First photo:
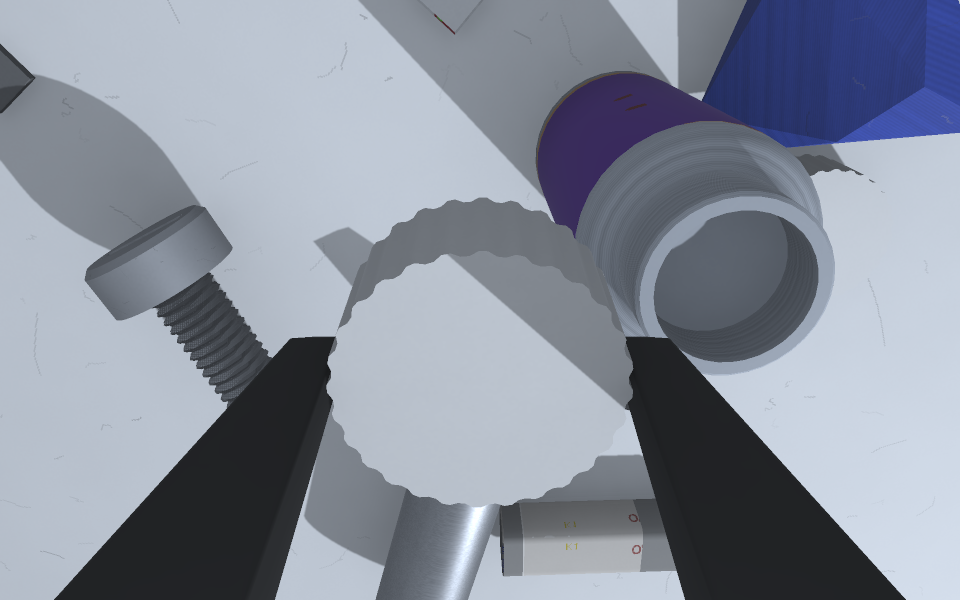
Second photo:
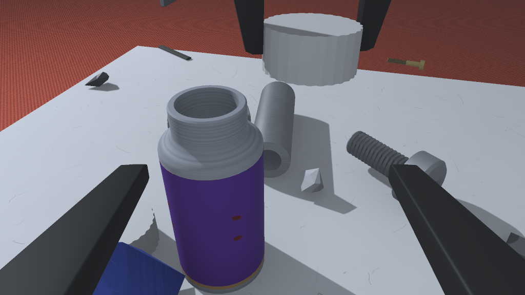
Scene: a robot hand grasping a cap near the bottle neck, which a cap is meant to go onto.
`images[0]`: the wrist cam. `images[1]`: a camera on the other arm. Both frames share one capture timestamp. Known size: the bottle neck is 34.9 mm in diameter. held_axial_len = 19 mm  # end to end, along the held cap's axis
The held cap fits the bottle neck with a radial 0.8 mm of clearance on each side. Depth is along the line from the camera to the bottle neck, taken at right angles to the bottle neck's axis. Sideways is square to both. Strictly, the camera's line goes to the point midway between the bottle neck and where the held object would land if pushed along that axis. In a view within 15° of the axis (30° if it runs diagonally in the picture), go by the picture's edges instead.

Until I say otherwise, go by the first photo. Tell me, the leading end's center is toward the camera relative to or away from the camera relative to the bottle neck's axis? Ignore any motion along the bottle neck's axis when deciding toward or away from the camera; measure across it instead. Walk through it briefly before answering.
The first photo: leading end at (479, 321), bottle neck at (735, 289)
The second photo: leading end at (308, 68), bottle neck at (207, 101)
Let g be the gap along the axis, d the offset away from the first photo's camera, and s the offset to the right in the first photo
s ≈ -39.6 mm
In the first photo it looks -20.5 mm out along the axis: 0.51 g + 0.82 d + 0.25 s = -20.5
In the second photo it looks 10.6 mm out along the axis: 0.89 g + 0.42 d - 0.21 s = 10.6
Solving: g = 12.3 mm, d = -20.6 mm
=> toward

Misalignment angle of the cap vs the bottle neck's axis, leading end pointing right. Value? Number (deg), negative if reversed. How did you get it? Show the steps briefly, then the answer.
Leading end at (479, 321)
10 mm back along its center line: (479, 355)
If it were straight, that would be at (482, 351)
The difference has a component of 3.8 px left
At about 6.84 px/mm, that's 3.8 / 6.84 = 0.6 mm
Its rear end leans asin(0.6 / 10) = 3° that way, so its leading end points right
=> +3

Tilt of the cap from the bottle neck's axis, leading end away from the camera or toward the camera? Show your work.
Leading end at (479, 321)
10 mm back along its center line: (479, 355)
If it were straight, that would be at (482, 351)
The difference has a component of 2.6 px away from the camera
At about 6.29 px/mm, that's 2.6 / 6.29 = 0.4 mm
Its rear end leans asin(0.4 / 10) = 2° that way, so its leading end points toward the camera
=> toward
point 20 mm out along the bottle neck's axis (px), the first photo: (782, 342)
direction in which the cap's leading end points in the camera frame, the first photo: [0.00, -0.46, 0.89]
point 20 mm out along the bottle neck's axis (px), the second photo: (202, 58)
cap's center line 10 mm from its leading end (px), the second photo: (310, 45)
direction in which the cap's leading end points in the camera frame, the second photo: [-0.02, 0.86, 0.51]
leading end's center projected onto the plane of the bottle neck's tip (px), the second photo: (307, 94)
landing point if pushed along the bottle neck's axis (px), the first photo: (477, 290)

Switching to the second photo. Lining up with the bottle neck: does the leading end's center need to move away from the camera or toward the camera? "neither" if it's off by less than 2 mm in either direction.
toward

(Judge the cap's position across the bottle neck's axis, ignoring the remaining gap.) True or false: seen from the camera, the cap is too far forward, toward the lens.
False

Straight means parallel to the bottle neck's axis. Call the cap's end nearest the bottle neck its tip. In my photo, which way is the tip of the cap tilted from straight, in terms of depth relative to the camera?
Toward the camera

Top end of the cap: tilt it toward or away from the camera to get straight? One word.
toward
